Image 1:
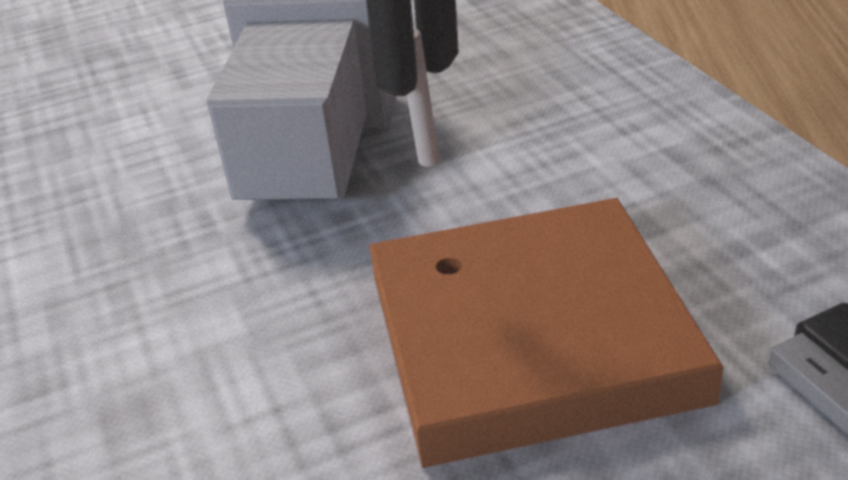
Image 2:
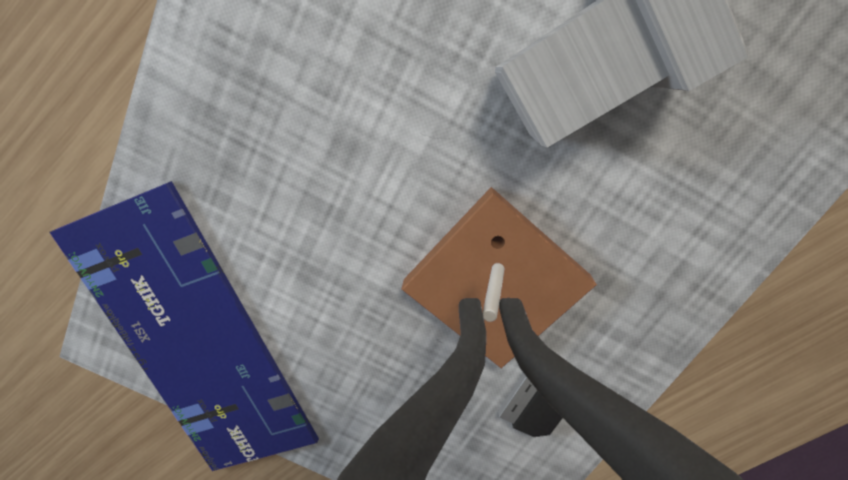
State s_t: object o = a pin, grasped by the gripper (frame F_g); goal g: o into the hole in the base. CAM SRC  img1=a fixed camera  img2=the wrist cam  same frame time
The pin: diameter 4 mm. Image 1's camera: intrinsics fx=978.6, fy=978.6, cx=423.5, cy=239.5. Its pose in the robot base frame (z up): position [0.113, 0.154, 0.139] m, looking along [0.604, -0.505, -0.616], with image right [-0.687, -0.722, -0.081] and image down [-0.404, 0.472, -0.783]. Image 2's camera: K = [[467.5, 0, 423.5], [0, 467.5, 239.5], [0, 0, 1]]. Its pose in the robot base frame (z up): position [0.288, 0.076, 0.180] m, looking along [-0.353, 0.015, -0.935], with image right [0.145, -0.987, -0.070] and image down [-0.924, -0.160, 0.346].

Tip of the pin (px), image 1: [429, 160]
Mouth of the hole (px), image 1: [448, 266]
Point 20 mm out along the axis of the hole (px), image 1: [441, 186]
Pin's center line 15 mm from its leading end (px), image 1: [419, 98]
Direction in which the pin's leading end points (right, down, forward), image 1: [0.12, 0.67, 0.73]
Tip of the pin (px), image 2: [498, 268]
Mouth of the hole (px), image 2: [497, 242]
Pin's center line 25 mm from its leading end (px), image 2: [490, 308]
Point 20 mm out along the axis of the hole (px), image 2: [502, 262]
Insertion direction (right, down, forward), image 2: [0.07, -0.35, 0.94]
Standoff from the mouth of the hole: 27 mm
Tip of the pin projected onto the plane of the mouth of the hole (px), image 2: [492, 240]
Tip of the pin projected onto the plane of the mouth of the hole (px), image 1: [439, 270]
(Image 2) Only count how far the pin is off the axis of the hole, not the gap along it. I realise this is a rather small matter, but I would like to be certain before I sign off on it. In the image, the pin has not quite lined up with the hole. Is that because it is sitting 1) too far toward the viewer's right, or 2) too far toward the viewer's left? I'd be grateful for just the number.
2
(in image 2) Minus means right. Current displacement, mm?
2 mm
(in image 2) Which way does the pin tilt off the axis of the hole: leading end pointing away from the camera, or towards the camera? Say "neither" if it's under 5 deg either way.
neither
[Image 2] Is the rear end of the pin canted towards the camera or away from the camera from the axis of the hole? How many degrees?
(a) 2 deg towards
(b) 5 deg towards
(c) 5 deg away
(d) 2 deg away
d
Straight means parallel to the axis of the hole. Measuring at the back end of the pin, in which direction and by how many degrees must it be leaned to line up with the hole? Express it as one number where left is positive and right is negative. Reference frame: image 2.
-10°
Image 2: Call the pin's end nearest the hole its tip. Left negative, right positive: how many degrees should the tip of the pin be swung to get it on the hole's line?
-10°
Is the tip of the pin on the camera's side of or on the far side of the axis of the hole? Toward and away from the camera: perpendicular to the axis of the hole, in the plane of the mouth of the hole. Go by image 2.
Camera's side
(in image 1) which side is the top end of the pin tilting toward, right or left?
left
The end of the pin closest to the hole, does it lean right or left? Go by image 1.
It leans right.
